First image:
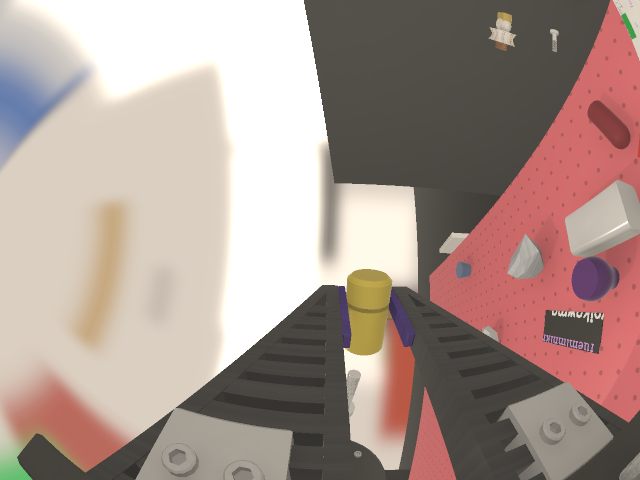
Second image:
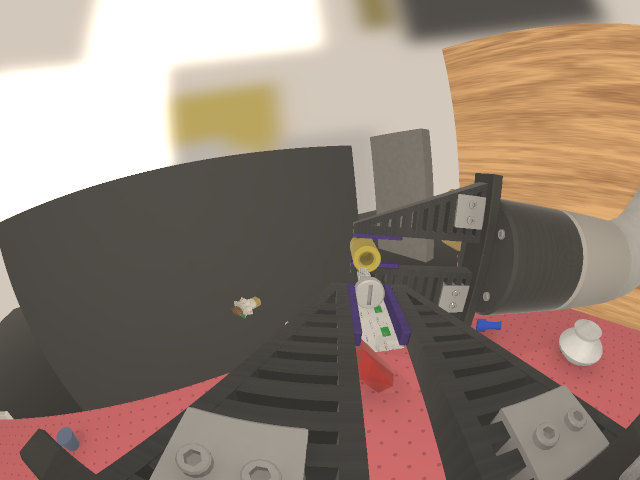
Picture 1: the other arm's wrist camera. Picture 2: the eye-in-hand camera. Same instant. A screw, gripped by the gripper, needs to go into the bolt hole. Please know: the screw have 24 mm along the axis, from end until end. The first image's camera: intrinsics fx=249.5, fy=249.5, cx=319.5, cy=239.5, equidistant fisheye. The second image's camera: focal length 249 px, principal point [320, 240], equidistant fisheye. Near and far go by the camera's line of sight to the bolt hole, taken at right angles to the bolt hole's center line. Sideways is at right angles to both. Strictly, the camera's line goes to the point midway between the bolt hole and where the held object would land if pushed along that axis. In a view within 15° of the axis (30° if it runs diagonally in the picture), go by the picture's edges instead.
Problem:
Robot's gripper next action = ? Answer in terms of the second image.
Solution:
Swing the screw's back end 7° to the far side, pivoting on its tip. Shift the screw 3.4 mm right and 1.8 mm to the far side. Then push it straight in.
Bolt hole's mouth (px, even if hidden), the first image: [362, 344]
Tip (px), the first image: [354, 373]
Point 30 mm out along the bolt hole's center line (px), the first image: [352, 404]
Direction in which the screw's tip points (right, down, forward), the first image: [0.15, -0.96, -0.24]
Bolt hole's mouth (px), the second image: [367, 259]
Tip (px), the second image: [363, 273]
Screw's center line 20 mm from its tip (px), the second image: [368, 290]
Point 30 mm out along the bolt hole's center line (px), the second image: [378, 289]
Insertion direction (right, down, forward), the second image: [0.05, -0.27, 0.96]
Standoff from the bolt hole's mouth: 16.6 mm
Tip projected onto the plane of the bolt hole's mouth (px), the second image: [358, 258]
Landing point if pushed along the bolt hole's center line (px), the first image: [359, 337]
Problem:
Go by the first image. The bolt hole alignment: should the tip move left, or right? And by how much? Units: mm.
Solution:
Right, 1.1 mm
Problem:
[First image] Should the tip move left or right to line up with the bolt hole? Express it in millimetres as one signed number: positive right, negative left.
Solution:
1.1
